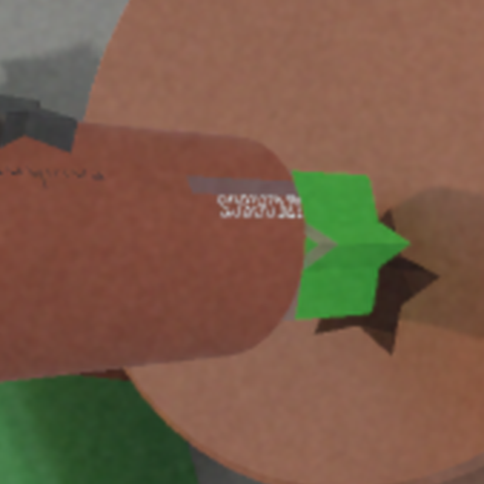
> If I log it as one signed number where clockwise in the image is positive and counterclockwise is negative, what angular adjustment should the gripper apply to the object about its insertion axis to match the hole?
-5.0°
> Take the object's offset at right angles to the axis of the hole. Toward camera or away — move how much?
2 mm toward the camera.
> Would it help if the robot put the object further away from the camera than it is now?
No
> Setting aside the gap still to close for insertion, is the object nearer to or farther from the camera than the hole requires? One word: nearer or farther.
farther
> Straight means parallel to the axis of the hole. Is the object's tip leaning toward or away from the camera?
It's leaning toward the camera.
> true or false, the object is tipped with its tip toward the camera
true
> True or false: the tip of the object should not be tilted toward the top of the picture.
True
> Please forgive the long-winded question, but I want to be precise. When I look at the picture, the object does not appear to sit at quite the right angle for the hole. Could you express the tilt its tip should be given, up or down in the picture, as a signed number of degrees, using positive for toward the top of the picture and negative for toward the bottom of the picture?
-10.4°
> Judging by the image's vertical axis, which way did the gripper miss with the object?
Up
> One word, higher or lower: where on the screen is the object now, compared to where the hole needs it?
higher
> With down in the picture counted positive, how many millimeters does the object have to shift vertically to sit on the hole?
2 mm
